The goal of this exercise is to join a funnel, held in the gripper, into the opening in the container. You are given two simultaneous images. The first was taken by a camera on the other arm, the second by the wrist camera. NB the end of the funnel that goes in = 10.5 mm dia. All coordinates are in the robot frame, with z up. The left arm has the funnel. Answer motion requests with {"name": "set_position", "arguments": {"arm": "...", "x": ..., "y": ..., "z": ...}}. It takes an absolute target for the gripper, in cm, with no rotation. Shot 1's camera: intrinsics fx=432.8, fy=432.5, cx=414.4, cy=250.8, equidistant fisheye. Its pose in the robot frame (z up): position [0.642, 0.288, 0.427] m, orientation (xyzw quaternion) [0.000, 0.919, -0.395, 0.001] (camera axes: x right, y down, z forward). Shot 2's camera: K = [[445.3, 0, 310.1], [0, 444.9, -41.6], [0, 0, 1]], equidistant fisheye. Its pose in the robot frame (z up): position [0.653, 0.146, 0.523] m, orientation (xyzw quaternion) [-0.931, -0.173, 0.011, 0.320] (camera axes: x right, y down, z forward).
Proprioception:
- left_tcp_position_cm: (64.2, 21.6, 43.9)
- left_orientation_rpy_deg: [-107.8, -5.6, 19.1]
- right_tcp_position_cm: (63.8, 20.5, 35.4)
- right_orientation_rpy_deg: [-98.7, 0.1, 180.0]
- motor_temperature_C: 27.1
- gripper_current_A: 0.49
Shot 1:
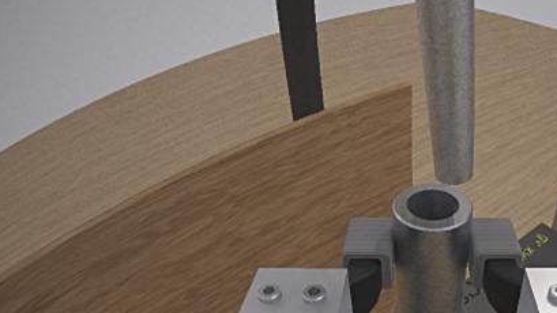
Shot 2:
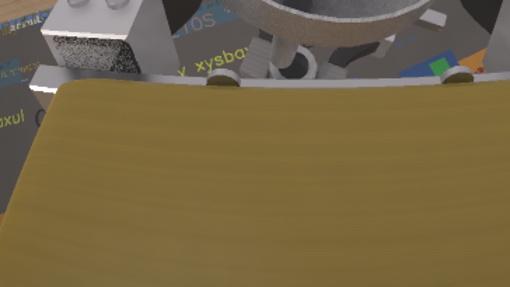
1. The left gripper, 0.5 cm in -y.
{"name": "set_position", "arguments": {"arm": "left", "x": 64.2, "y": 21.1, "z": 43.9}}
